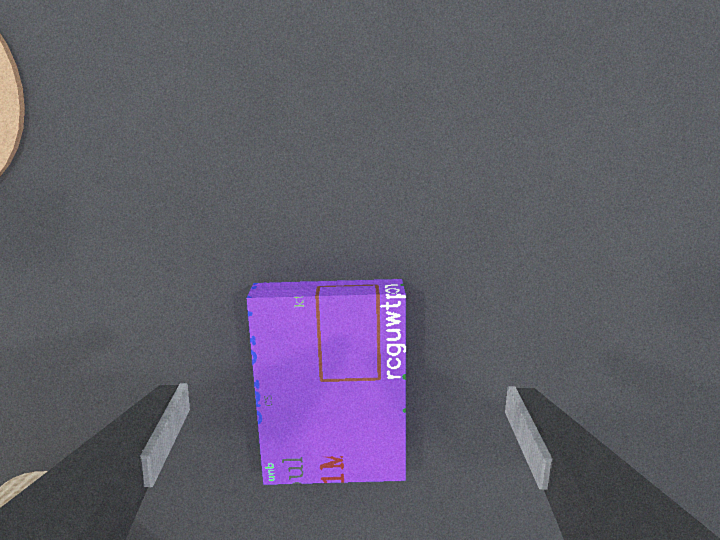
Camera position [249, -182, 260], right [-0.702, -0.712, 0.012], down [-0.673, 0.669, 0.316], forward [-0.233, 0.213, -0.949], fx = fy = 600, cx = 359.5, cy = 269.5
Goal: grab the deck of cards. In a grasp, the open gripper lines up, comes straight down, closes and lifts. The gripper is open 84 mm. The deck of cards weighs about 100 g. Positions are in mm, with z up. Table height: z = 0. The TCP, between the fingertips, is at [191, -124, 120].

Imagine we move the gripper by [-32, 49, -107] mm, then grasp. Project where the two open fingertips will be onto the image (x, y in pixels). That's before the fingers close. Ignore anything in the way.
[233, 386] and [415, 388]

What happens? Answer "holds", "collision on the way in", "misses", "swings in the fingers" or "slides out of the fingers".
holds
